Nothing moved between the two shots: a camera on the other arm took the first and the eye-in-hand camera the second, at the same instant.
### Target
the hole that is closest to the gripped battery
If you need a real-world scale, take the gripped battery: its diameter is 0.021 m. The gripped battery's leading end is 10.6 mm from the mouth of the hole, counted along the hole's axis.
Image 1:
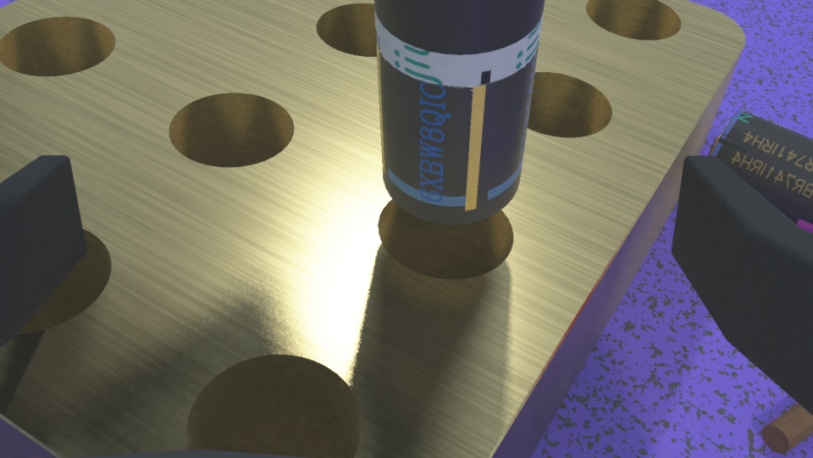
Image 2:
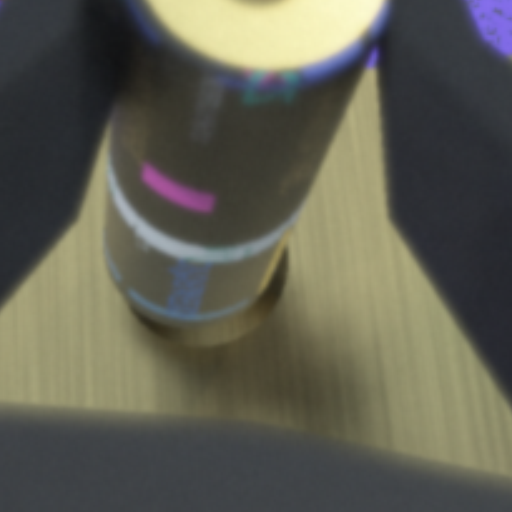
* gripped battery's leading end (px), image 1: (451, 173)
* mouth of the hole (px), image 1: (445, 229)
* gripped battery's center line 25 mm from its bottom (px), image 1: (456, 40)
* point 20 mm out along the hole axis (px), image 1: (461, 128)
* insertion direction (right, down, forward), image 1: [-0.08, 0.72, 0.69]
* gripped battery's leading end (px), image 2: (190, 243)
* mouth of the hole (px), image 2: (202, 261)
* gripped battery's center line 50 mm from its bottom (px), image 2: (234, 67)
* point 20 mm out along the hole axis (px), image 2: (191, 208)
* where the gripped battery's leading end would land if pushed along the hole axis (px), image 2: (196, 269)
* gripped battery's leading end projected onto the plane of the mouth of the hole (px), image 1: (443, 223)
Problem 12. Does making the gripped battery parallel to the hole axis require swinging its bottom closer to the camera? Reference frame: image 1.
yes
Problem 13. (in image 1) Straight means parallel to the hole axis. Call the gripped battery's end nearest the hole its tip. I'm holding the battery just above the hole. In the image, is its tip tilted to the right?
Yes
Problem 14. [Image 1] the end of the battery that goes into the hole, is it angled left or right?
right
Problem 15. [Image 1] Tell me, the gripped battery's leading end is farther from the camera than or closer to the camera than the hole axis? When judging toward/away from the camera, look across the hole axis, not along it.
farther
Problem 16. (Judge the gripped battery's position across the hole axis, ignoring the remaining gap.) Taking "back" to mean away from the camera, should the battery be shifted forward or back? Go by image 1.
forward
